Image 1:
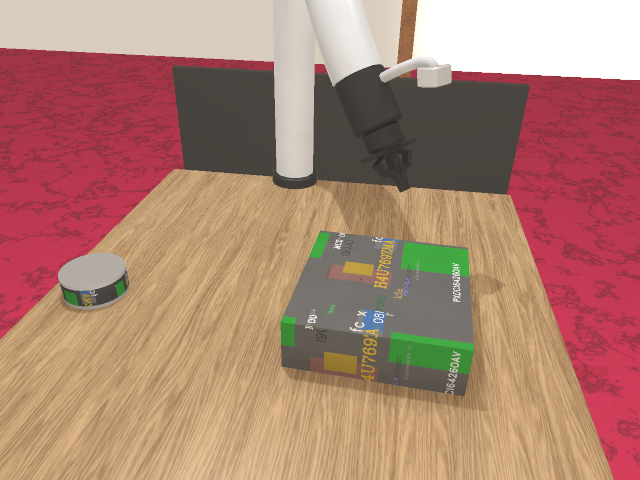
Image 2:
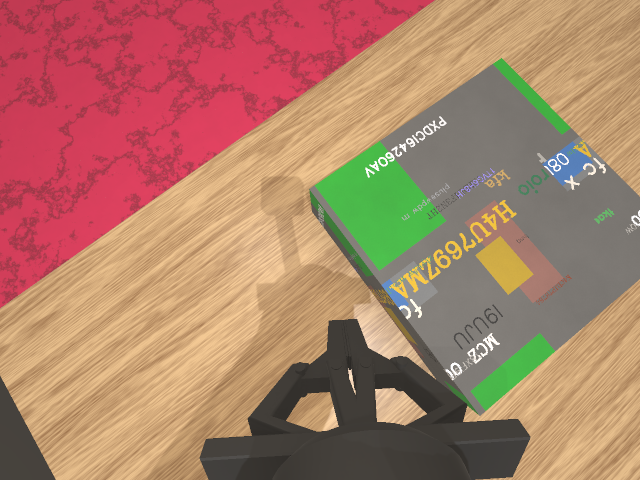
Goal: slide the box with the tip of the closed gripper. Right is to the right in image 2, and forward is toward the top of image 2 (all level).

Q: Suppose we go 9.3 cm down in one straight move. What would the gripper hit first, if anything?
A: Nothing
